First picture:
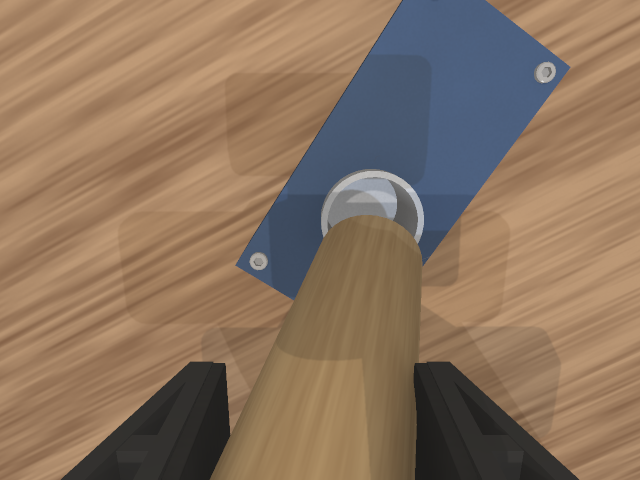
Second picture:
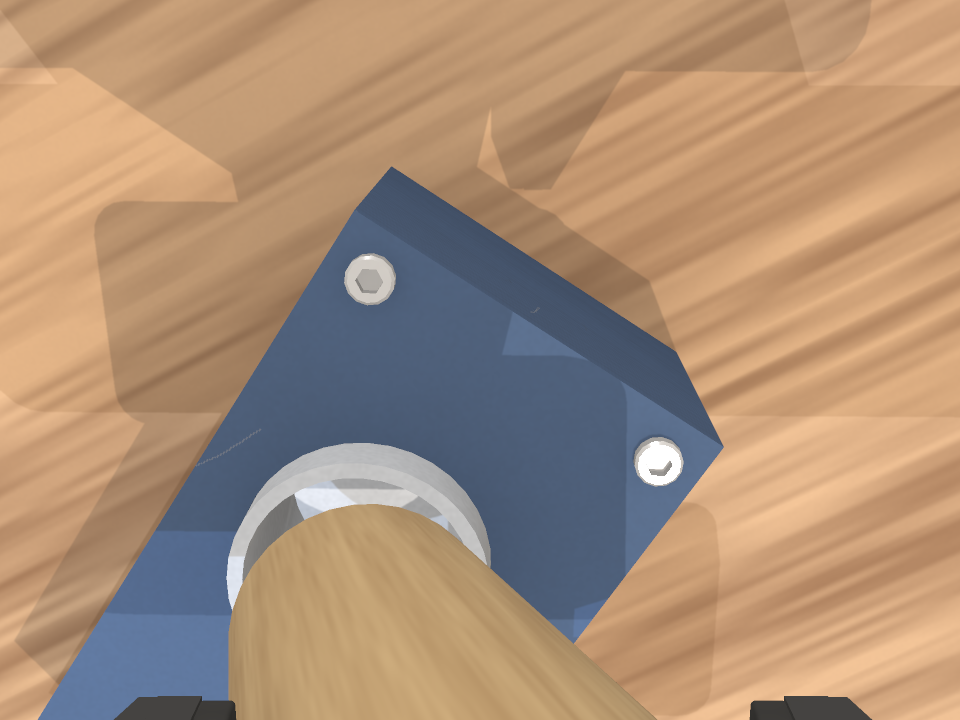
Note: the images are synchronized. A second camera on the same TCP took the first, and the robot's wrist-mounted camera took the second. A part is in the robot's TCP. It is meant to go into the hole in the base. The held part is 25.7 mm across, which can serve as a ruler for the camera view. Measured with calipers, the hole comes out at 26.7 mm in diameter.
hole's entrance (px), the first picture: (372, 222)
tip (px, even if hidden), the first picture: (370, 257)
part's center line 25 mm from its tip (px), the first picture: (354, 320)
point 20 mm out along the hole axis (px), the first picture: (383, 238)
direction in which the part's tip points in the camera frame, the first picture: [0.23, -0.47, 0.85]
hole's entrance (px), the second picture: (358, 586)
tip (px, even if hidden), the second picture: (362, 631)
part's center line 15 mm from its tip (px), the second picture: (383, 676)
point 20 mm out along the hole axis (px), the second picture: (331, 681)
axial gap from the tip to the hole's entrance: 19.2 mm
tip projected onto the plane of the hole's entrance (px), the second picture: (383, 545)
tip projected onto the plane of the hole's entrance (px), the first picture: (361, 239)
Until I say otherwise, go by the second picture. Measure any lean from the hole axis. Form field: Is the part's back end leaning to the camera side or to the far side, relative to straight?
The back end leans 18° to the camera side.
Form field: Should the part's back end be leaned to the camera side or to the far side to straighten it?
The back end should be leaned 18° to the far side.
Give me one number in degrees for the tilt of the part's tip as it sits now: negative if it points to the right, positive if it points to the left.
+10°
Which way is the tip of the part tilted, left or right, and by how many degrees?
Left, 10 degrees
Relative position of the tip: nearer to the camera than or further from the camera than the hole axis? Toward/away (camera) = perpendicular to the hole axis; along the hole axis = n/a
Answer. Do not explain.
nearer
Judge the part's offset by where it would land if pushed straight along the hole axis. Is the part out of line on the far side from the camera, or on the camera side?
On the camera side, 5.7 mm.
